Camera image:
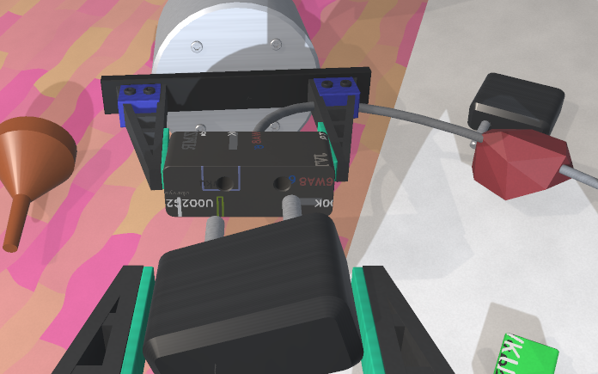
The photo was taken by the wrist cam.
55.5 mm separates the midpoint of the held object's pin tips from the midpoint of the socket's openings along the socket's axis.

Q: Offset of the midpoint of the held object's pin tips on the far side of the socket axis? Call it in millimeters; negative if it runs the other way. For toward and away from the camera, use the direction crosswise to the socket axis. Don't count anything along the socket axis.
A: -28
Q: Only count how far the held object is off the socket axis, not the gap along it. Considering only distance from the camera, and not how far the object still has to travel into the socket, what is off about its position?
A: It is too close to the camera
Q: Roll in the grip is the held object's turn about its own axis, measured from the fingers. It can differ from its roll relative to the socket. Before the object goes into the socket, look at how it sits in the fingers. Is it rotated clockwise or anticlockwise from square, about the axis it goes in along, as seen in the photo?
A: It's rotated anticlockwise from square.
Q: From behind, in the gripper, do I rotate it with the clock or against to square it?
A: with
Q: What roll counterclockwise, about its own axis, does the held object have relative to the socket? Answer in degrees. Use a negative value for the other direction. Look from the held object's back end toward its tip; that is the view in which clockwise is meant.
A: 18
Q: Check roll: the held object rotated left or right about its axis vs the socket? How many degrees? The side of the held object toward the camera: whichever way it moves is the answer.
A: Left, 18°
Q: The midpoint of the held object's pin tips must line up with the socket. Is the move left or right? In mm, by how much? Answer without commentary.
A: 0 mm
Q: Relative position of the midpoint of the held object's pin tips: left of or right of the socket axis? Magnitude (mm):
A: 0 mm
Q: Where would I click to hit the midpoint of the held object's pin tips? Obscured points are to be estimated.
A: (253, 211)
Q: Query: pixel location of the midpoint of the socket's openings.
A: (253, 184)
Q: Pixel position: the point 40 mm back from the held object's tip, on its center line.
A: (253, 334)
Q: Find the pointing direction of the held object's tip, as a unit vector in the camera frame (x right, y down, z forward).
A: [0.01, -0.52, 0.85]
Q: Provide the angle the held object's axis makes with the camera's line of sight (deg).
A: 35°
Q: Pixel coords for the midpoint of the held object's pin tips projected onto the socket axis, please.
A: (253, 299)
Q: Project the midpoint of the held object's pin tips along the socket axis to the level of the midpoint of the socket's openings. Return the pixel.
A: (253, 108)
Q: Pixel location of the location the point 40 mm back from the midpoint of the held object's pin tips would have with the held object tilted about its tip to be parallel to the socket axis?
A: (253, 334)
